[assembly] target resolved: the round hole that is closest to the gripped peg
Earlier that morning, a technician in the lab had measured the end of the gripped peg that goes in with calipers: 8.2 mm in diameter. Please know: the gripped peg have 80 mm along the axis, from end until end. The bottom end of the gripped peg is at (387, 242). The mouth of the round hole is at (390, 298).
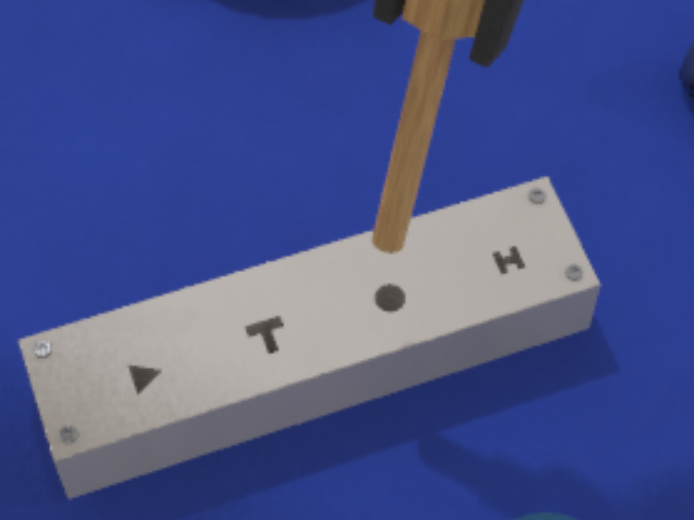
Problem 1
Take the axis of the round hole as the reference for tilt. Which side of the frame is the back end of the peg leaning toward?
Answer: Right
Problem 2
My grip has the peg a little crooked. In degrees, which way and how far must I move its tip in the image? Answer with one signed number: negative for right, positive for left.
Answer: -9°
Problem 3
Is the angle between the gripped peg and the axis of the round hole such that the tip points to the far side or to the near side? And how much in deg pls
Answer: Near side, 19°
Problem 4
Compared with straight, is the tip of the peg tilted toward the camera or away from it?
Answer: The tip is tilted 19° toward the camera.
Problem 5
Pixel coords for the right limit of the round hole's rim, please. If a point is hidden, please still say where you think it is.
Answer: (405, 298)
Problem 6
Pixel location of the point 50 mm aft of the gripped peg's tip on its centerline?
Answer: (426, 82)
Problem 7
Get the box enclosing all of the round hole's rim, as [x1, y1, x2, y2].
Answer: [374, 284, 405, 311]
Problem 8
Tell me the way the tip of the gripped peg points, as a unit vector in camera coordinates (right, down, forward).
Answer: [-0.18, 0.73, 0.66]
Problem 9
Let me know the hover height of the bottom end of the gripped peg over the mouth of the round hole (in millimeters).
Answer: 31.0 mm
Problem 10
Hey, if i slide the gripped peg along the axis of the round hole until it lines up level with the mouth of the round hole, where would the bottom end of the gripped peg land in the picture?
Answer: (385, 300)
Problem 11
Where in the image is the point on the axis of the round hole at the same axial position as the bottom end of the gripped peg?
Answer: (392, 239)
